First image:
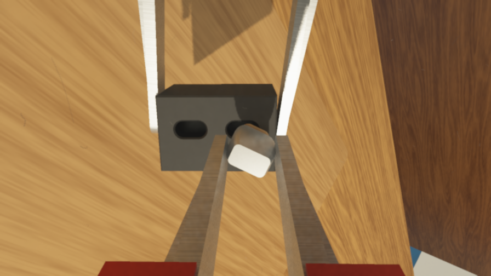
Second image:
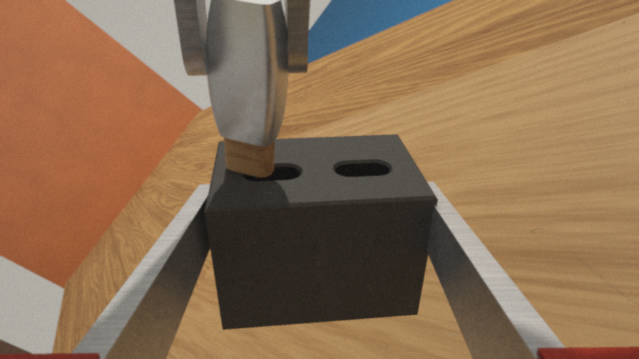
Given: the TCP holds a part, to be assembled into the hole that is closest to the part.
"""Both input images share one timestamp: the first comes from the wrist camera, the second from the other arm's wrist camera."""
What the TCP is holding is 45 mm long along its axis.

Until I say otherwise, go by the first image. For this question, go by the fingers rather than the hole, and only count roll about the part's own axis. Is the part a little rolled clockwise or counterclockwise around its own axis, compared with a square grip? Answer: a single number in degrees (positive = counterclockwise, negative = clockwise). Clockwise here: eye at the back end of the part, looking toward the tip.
-25
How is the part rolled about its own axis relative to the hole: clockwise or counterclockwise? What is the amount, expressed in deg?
25 deg clockwise
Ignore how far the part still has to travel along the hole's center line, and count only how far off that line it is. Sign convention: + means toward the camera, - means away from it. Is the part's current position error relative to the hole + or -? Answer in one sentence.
The error is -.
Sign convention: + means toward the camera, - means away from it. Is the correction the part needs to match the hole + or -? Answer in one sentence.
The correction is +.
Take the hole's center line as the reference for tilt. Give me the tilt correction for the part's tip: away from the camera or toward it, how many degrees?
Toward the camera, 3°
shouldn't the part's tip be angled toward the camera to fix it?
yes
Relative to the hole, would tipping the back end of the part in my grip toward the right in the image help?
Yes
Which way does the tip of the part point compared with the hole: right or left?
Right
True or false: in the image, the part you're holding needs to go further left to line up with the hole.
True
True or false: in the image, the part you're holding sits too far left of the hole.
False
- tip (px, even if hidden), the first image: (255, 133)
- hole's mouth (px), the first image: (242, 129)
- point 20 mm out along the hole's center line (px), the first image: (241, 141)
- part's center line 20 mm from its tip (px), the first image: (252, 143)
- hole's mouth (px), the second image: (272, 171)
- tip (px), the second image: (249, 168)
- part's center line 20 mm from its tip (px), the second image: (248, 101)
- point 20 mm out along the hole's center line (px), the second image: (268, 104)
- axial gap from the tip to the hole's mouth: 0.7 mm
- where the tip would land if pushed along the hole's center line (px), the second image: (249, 170)
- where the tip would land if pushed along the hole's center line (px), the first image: (255, 133)
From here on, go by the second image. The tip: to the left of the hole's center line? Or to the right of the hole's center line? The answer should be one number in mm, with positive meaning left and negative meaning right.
6.2
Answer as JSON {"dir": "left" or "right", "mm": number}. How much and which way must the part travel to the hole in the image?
{"dir": "right", "mm": 6.2}
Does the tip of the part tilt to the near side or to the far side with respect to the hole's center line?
far side
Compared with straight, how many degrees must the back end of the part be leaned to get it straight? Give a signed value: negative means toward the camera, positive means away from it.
+3°
